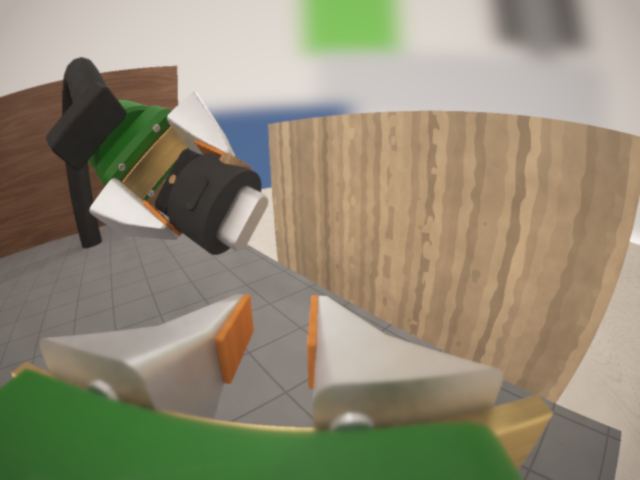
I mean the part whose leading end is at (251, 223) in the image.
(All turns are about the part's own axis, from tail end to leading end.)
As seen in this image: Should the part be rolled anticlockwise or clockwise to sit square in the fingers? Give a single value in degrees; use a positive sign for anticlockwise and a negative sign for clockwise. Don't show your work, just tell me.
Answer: -14
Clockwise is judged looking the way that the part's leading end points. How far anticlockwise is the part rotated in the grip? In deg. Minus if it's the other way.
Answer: -14
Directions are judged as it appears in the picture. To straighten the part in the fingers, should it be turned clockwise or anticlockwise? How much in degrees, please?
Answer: Clockwise, 14 degrees
